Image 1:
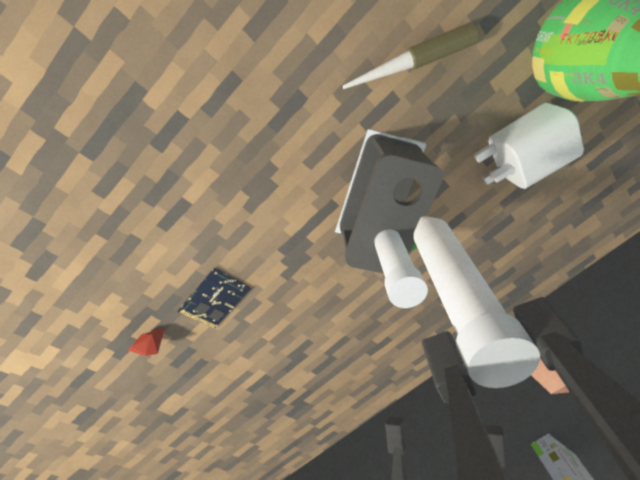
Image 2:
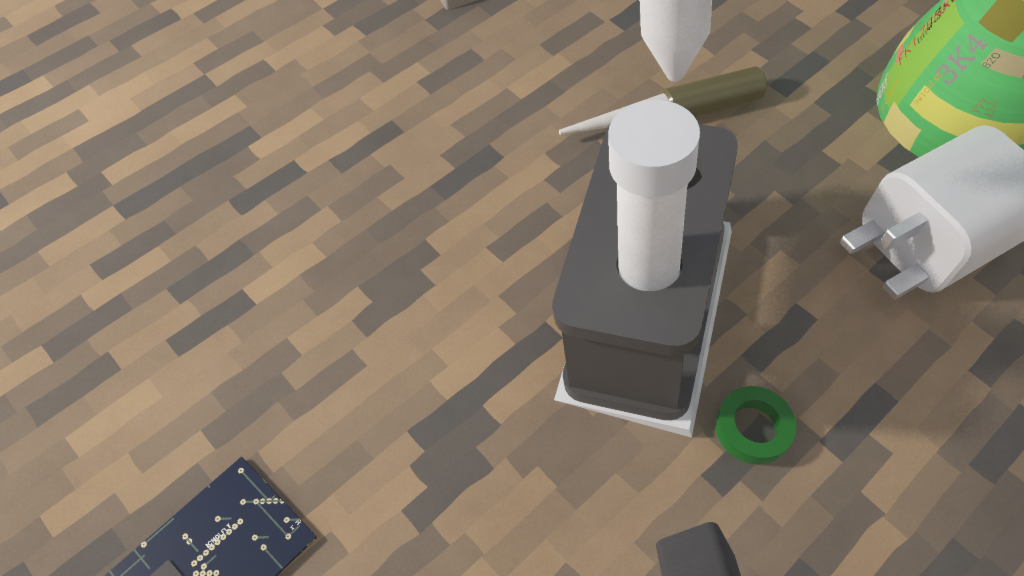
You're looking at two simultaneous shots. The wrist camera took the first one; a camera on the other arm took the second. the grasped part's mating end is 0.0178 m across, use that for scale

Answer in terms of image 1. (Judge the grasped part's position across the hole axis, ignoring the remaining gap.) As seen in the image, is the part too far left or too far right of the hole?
Too far left

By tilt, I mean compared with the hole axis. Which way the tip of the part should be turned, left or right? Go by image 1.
It should be turned to the left.

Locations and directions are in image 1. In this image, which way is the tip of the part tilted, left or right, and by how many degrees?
Right, 2.4 degrees

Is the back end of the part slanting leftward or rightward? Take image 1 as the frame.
It slants leftward.
